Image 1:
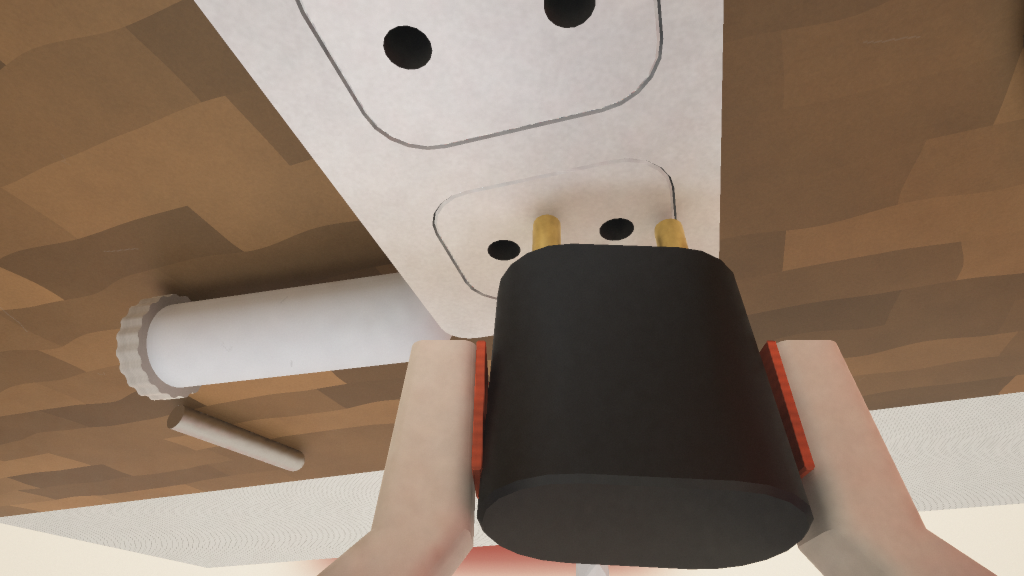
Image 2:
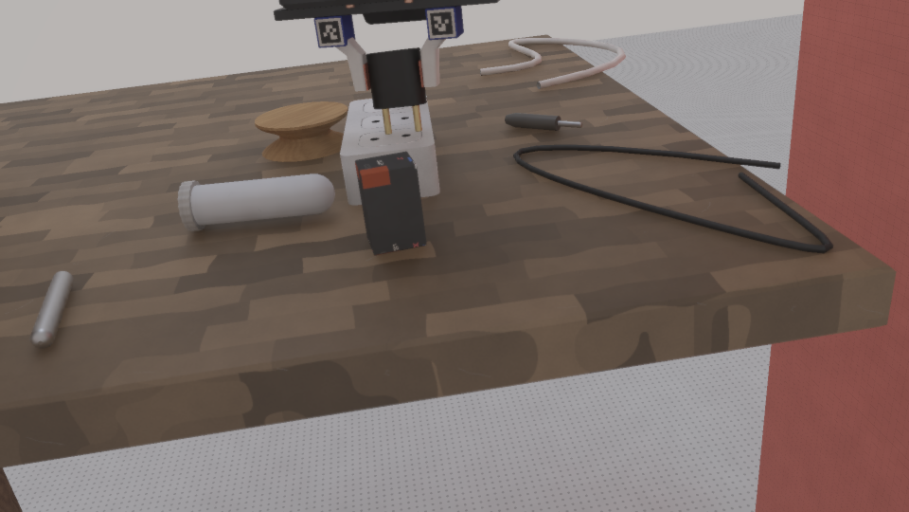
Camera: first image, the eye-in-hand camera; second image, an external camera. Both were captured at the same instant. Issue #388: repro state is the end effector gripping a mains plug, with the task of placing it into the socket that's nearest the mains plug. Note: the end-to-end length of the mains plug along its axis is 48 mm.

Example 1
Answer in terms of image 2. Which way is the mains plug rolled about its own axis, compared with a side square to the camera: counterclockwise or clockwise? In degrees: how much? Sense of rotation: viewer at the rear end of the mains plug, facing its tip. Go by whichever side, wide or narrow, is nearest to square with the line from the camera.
Clockwise, 17°
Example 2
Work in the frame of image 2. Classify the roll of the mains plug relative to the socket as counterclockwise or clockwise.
Clockwise
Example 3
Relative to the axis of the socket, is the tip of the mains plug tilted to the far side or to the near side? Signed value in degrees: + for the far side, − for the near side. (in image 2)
-11
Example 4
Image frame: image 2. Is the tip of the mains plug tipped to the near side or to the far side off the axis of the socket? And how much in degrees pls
Near side, 11°
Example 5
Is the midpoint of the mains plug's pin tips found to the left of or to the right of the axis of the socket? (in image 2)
Right
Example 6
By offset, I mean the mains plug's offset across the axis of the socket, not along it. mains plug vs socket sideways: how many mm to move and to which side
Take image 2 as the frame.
8.3 mm, left
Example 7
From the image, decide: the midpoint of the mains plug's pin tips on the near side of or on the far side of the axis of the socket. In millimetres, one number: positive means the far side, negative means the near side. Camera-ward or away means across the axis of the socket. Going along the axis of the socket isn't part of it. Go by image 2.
+2.3
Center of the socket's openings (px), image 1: x=559, y=240
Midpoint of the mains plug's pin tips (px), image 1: x=607, y=225
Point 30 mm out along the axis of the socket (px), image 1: x=571, y=411
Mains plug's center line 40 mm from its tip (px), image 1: x=632, y=456
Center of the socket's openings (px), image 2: x=390, y=137
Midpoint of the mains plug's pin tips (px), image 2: x=403, y=132
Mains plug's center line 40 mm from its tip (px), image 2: x=394, y=64
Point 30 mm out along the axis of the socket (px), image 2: x=383, y=87
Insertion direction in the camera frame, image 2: [0.10, 0.90, 0.43]
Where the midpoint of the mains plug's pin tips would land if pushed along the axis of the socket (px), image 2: x=404, y=134
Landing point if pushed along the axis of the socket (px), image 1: x=606, y=220
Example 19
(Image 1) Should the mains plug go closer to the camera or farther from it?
Farther
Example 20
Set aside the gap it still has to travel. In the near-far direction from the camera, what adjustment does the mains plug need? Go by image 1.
Move it farther from the camera.
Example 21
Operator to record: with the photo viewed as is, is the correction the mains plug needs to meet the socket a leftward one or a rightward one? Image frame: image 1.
Leftward
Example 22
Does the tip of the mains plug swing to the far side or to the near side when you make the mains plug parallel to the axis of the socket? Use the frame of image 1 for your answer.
Near side
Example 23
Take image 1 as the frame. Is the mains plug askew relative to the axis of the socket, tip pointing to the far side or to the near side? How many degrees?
Far side, 11°
